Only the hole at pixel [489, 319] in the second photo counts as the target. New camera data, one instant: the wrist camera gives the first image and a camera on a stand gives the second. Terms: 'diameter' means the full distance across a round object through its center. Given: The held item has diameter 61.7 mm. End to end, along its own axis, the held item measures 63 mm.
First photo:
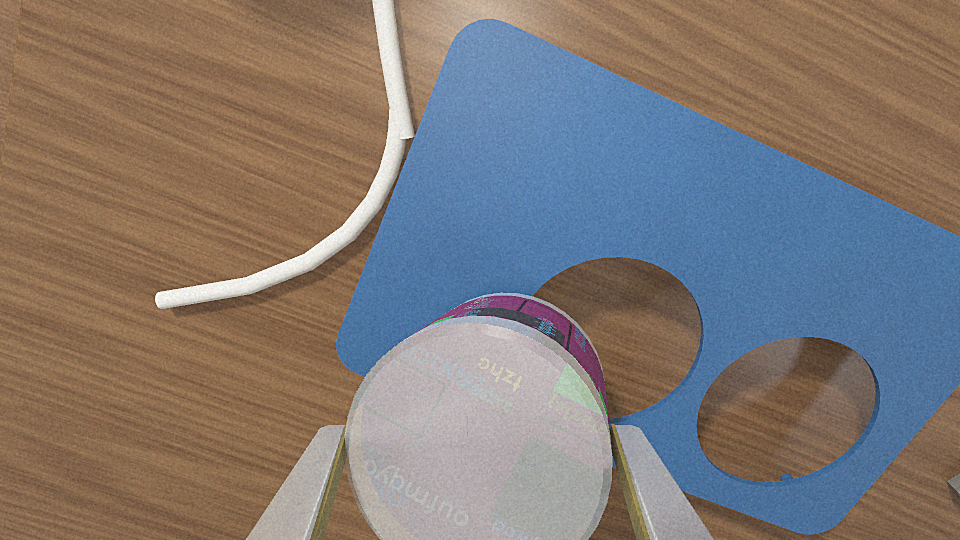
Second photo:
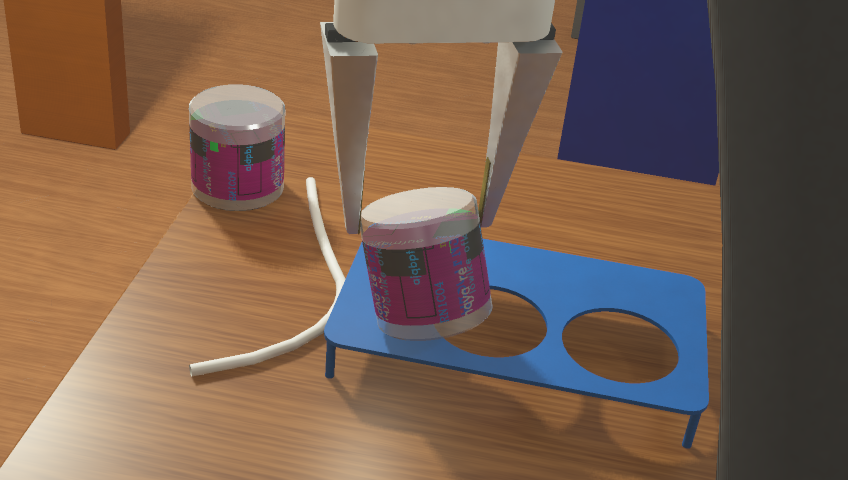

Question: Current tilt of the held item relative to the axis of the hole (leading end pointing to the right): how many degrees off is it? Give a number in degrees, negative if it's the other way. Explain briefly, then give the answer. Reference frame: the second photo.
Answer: Leading end at (435, 317)
50 mm back along its center line: (420, 229)
If it were straight, that would be at (444, 239)
The difference has a component of 25.9 px to the left
At about 1.95 px/mm, that's 25.9 / 1.95 = 13.3 mm
Its rear end leans asin(13.3 / 50) = 15° that way, so its leading end points to the right
Final answer: 15
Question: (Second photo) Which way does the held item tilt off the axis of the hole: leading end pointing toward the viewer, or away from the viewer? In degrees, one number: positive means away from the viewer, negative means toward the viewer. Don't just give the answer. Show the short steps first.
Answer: If it were straight, the held item would be seen about 52° from end-on
It's seen about 67° from end-on
Its rear end leans 67 - 52 = 15° away from the viewer, so its leading end points toward the viewer
Final answer: -15
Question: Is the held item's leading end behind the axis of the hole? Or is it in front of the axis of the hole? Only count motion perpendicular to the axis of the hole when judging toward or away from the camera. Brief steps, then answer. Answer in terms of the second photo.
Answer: The second photo: leading end at (435, 317), hole at (489, 319)
The first photo: leading end at (508, 385), hole at (607, 345)
Let g be the gap along the axis, d the offset away from the second photo's camera, and s the offset to the right in the second photo
s ≈ -29.2 mm
In the second photo it looks -3.4 mm out along the axis: 0.79 g + 0.61 d + 0.02 s = -3.4
In the first photo it looks 1.4 mm out along the axis: 0.53 g - 0.63 d + 0.57 s = 1.4
Solving: g = 11.2 mm, d = -19.2 mm
Final answer: in front
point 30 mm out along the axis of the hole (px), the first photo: (628, 396)
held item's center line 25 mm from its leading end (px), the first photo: (496, 409)
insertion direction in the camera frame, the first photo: [0.00, -0.38, 0.92]
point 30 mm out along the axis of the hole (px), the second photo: (496, 275)
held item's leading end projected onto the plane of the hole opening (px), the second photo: (433, 333)
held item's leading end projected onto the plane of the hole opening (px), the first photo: (506, 367)
